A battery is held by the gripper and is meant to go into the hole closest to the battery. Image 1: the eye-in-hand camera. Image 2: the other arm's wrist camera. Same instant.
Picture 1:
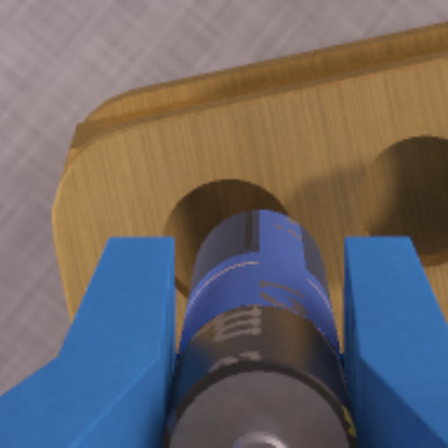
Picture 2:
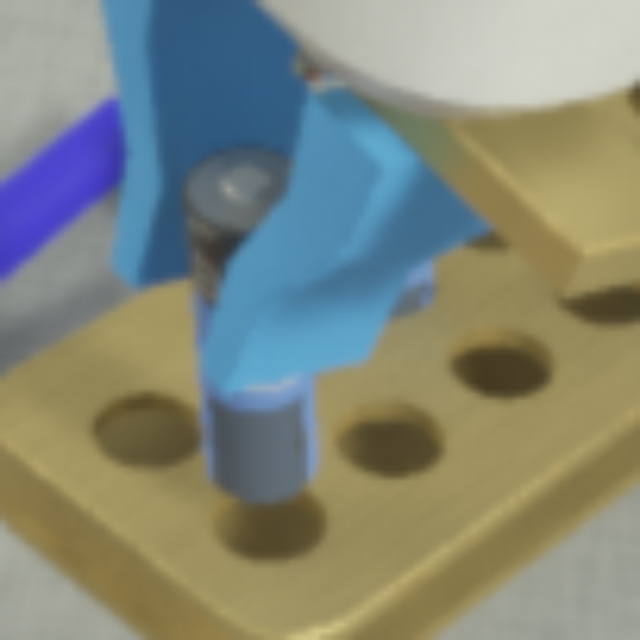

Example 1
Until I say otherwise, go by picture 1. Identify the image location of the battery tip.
(259, 276)

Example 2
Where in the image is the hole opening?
(228, 245)

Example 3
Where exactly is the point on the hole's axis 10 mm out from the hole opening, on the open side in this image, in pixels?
(232, 280)

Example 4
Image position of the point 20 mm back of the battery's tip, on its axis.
(259, 333)

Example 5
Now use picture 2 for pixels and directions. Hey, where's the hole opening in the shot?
(269, 520)

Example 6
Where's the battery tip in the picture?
(261, 461)

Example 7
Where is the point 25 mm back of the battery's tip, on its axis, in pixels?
(254, 334)

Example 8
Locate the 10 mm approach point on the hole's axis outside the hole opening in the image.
(272, 466)

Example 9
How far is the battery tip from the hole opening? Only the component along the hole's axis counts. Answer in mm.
8 mm

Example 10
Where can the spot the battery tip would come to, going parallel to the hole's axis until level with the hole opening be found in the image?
(259, 505)

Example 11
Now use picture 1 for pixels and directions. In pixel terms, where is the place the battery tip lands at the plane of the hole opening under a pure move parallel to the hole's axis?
(254, 248)

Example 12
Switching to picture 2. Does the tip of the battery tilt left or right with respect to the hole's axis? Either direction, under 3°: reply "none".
right

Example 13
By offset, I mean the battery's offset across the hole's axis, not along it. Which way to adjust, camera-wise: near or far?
Near.

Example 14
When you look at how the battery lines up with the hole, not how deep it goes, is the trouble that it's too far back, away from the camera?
Yes

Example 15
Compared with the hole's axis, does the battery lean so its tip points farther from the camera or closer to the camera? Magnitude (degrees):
7.4° farther

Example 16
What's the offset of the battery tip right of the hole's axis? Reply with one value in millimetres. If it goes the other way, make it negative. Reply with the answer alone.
-1

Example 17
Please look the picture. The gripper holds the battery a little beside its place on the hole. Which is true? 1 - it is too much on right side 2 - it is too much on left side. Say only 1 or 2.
2

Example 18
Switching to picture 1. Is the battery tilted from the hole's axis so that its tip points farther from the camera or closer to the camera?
farther

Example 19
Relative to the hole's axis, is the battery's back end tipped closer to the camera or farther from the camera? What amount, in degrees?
8.0° closer
